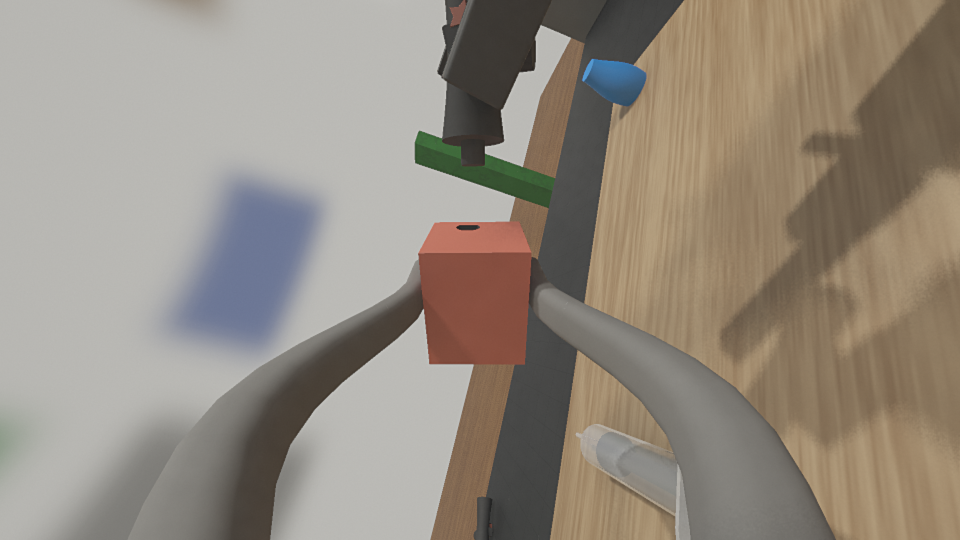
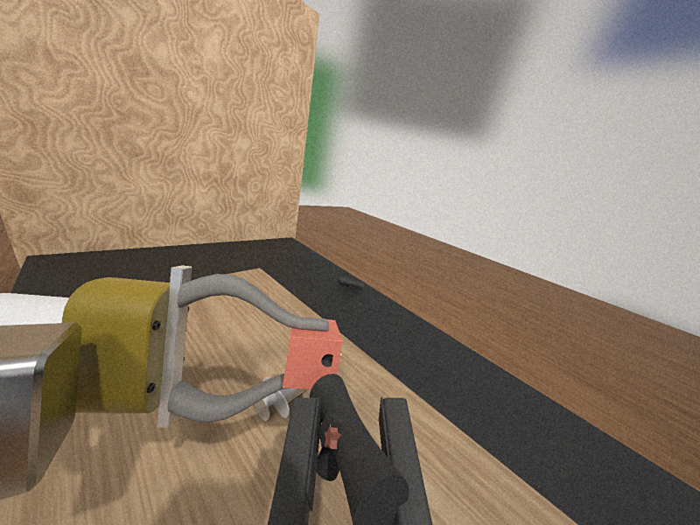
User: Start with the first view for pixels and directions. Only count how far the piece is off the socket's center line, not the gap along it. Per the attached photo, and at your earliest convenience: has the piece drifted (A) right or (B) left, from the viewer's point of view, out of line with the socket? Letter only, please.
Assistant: A

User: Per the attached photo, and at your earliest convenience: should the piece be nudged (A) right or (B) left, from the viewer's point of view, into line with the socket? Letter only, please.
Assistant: B

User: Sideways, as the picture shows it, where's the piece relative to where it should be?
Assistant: Too far right

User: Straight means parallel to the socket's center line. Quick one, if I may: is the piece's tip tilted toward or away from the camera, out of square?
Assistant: Toward

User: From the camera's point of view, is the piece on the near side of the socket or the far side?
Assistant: The near side.

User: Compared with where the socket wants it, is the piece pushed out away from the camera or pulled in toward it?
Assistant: Pulled in
